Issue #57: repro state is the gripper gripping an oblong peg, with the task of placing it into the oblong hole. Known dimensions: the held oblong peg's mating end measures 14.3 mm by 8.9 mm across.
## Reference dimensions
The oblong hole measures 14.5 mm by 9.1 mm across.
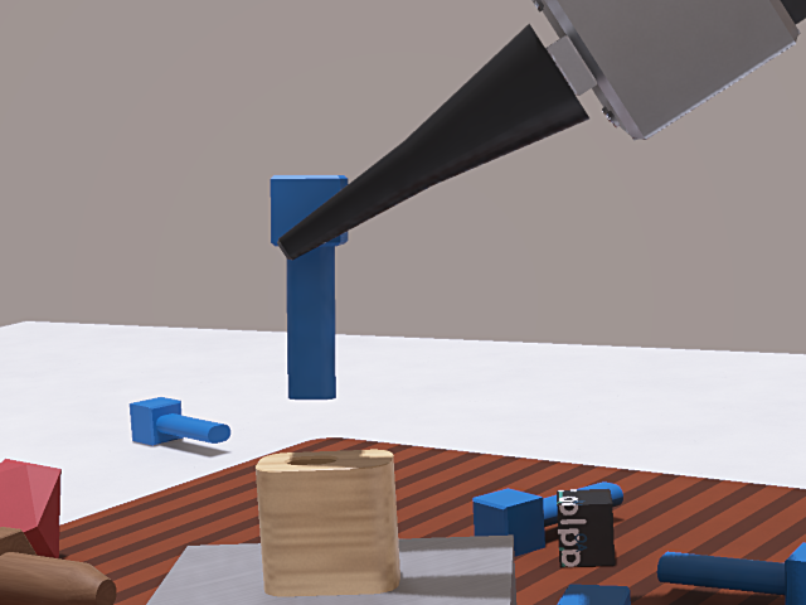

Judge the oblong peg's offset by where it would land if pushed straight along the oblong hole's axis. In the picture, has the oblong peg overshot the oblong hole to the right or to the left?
It has overshot to the right.
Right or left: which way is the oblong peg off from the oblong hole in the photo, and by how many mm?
Right, 1.3 mm
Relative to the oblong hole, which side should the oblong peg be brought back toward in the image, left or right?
Left
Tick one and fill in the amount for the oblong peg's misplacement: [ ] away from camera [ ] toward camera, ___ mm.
Away from camera, 4.5 mm
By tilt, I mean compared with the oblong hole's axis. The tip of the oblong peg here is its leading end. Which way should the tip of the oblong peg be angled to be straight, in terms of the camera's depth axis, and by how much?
Away from the camera, 4°
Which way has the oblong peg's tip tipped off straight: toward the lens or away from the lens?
Toward the lens, by 4°.
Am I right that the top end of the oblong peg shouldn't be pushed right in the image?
Yes
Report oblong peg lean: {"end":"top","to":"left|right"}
{"end":"top","to":"right"}
